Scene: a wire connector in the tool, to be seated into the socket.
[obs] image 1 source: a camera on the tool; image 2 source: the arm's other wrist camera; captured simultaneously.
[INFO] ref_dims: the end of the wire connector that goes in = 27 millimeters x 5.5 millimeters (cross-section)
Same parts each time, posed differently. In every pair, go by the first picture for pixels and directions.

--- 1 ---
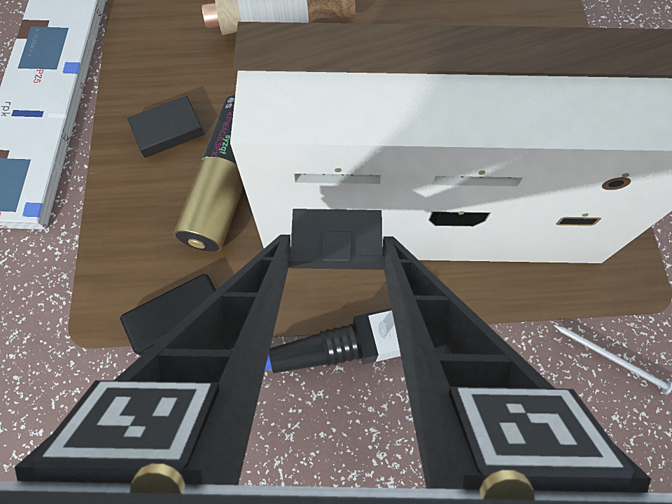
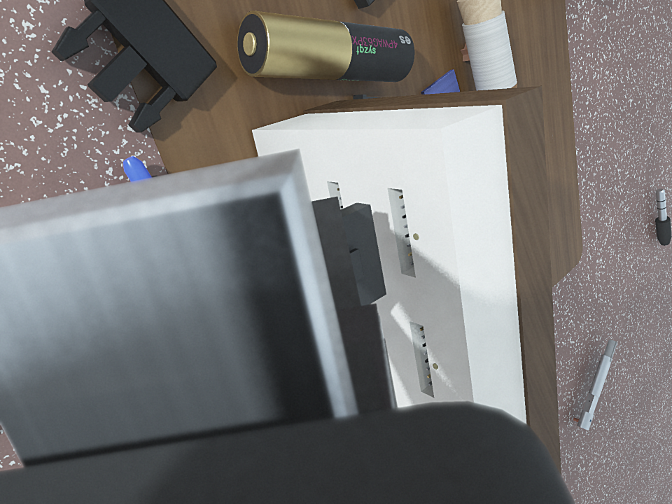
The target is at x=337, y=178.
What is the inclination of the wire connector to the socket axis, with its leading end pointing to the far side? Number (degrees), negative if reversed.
0
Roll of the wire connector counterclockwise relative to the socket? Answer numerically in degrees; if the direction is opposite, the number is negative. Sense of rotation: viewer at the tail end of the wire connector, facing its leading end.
0
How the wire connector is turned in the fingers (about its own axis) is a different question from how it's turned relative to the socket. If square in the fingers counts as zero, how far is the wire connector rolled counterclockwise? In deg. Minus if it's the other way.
0
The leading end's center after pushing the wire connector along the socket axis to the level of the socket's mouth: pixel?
x=337, y=178
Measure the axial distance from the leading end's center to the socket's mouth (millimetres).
11.9 mm

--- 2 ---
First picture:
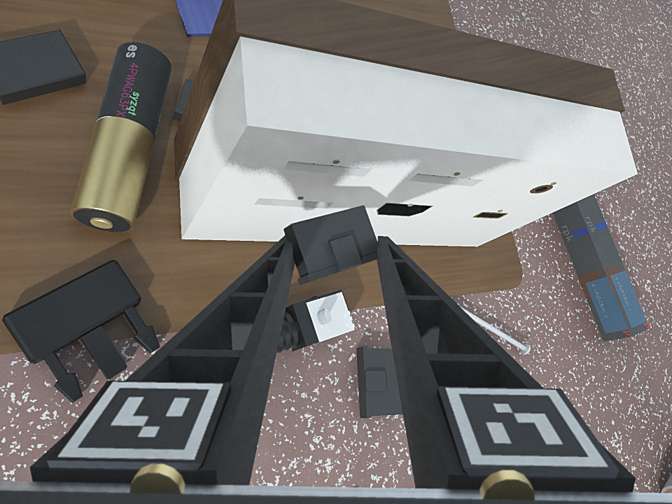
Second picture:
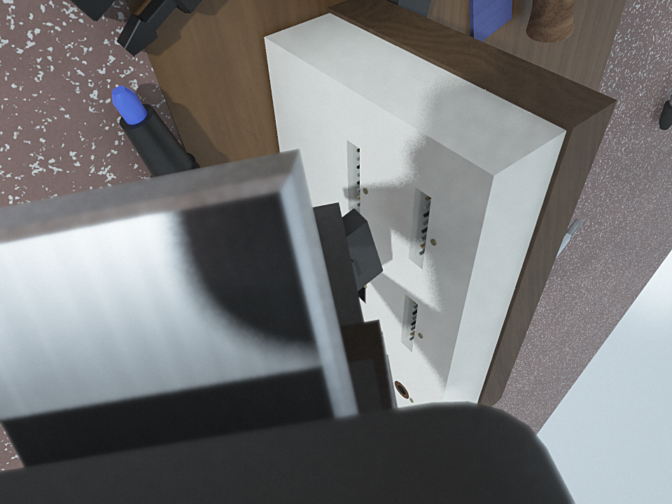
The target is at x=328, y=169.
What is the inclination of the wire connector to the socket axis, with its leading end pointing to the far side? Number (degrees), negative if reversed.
-12
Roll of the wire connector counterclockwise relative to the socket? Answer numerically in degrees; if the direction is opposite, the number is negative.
-4
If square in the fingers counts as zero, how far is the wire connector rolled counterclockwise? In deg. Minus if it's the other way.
-32
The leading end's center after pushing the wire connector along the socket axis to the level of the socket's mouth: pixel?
x=320, y=176
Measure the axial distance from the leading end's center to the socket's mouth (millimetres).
12.9 mm

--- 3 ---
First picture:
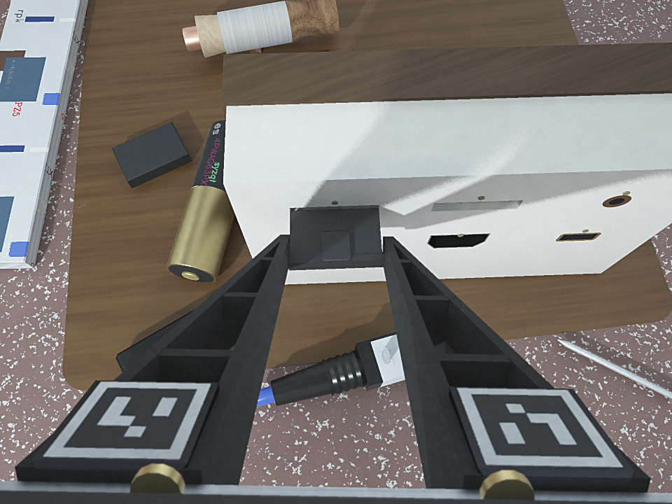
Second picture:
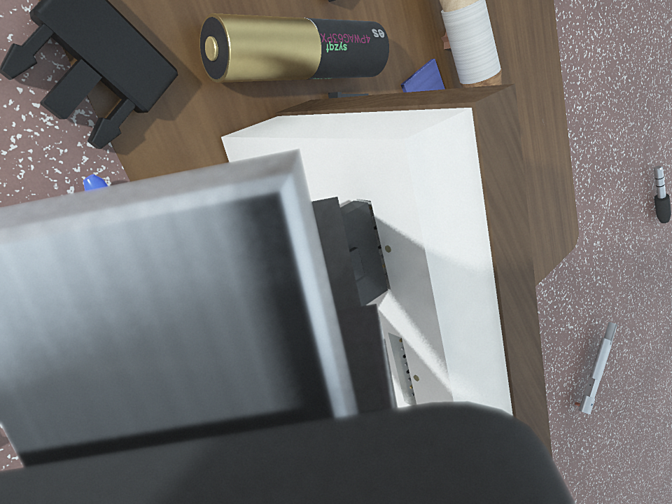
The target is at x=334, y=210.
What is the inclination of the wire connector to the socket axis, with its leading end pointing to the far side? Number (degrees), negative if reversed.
0
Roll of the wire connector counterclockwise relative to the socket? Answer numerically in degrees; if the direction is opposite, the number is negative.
0
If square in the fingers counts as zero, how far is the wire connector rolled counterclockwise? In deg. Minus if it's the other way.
0
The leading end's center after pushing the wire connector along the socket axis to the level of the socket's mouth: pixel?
x=334, y=210
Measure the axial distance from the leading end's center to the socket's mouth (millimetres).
0.7 mm

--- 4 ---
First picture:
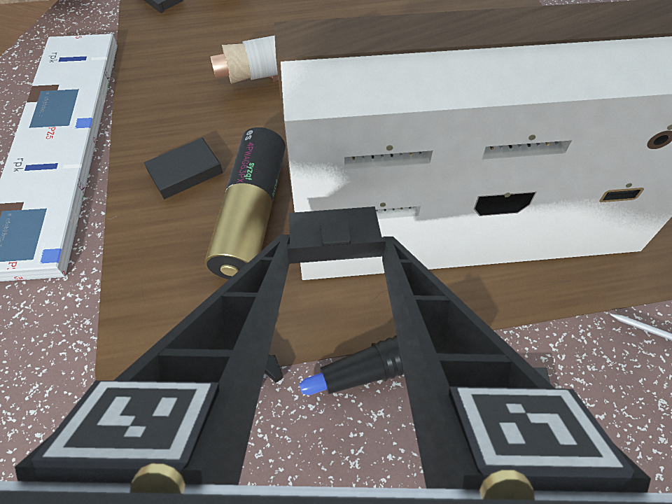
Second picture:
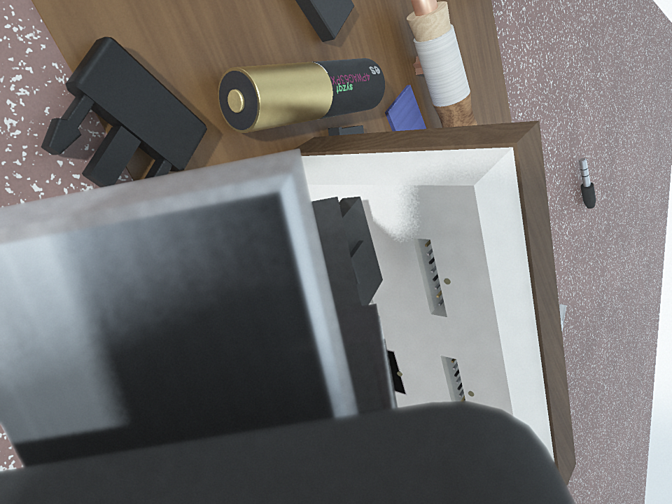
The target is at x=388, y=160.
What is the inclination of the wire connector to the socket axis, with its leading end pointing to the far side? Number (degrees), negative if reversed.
15
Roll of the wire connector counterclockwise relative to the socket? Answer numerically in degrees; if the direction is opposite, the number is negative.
0
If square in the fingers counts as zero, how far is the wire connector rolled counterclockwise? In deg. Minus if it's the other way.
2
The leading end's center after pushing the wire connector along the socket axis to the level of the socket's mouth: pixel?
x=329, y=189
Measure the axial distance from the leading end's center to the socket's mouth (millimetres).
10.9 mm

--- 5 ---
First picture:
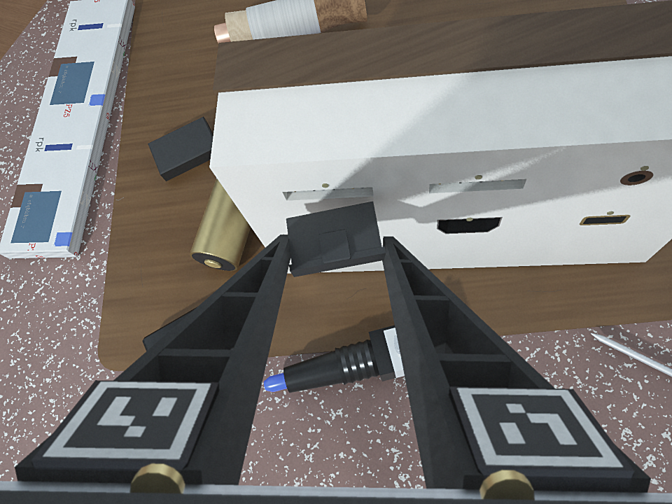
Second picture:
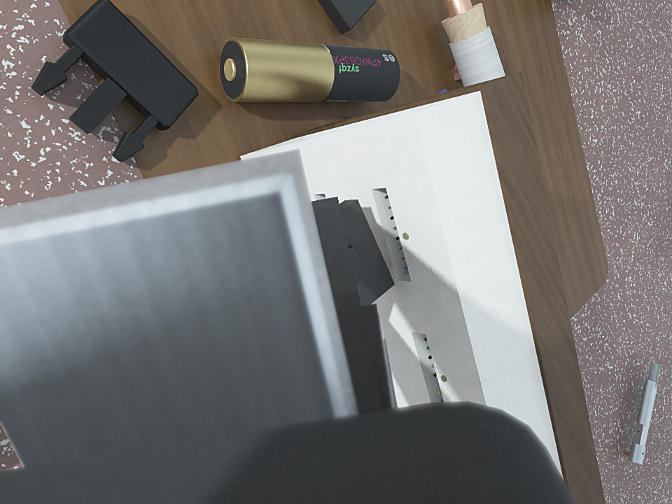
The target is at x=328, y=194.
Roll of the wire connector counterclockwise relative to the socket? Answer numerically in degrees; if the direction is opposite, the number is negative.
0
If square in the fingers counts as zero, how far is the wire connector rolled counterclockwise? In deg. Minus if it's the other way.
8
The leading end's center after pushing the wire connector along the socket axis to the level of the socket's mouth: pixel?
x=330, y=199
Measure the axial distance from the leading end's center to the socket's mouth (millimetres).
4.6 mm
